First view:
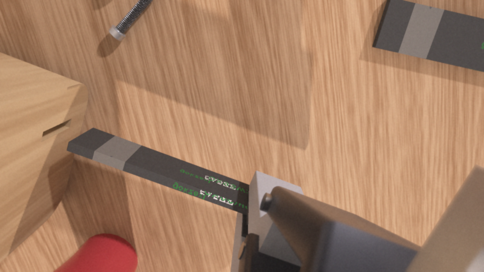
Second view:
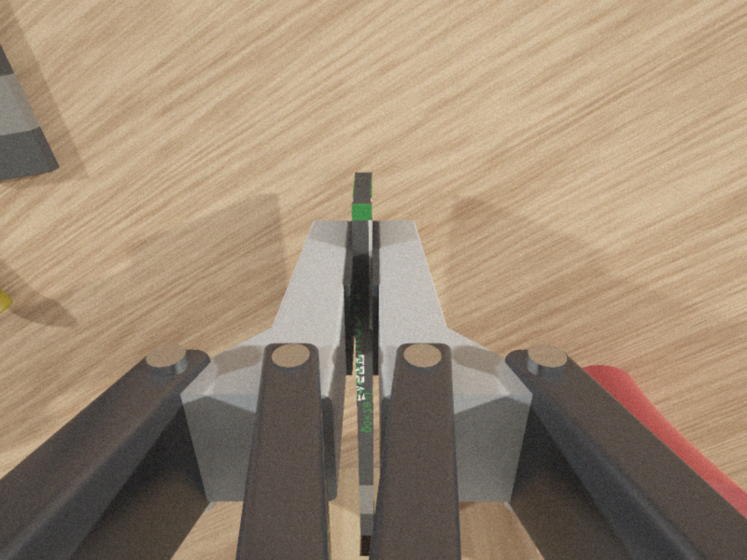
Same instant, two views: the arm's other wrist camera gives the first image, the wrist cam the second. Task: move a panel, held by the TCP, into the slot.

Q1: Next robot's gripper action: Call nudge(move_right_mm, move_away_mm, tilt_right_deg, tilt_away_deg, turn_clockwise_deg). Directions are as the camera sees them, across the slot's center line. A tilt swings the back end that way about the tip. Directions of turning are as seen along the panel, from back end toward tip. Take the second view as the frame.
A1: nudge(-0.1, 0.0, 0, 0, 0)
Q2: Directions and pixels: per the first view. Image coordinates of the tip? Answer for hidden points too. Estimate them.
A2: (80, 138)
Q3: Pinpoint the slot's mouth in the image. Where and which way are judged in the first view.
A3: (57, 129)
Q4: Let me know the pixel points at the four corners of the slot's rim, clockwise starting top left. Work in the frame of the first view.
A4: (43, 131), (71, 118), (69, 127), (40, 142)
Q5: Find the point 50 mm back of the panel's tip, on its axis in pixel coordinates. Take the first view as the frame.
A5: (205, 183)
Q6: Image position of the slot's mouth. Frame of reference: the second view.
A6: (367, 525)
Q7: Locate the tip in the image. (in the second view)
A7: (367, 505)
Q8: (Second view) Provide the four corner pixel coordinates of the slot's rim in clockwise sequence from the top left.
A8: (361, 497), (374, 497), (374, 556), (359, 556)
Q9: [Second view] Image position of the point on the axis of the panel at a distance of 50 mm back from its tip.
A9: (365, 370)
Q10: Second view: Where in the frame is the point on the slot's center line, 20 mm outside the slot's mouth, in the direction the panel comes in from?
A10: (366, 479)
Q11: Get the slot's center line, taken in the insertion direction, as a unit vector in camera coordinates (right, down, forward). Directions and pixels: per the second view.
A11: [0.00, 0.87, 0.50]
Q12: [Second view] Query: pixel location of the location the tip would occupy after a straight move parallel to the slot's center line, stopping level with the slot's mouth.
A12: (367, 524)
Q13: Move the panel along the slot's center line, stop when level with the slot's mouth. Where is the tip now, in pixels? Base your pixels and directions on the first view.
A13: (57, 129)
